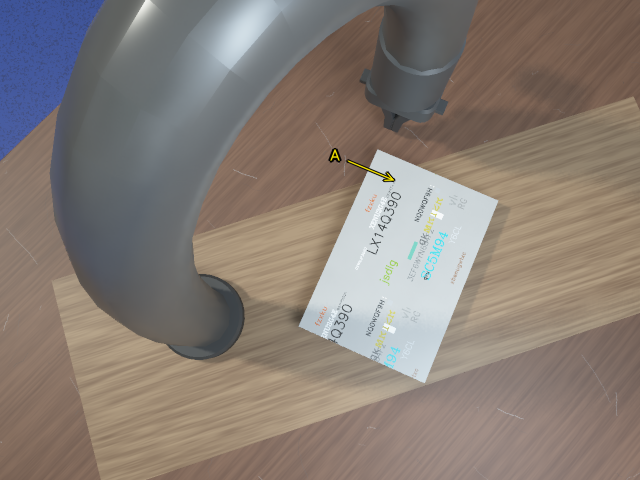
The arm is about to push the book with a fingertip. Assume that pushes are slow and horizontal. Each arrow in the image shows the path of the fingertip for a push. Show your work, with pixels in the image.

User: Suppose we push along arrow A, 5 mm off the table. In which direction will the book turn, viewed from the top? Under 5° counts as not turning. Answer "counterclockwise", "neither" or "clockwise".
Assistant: Center of mass: (398, 263)
Path: (348, 160) to (393, 179)
Looking along the push, its line passes 86 mm left of the center of mass.
Pushing on the left turns it clockwise.
Answer: clockwise
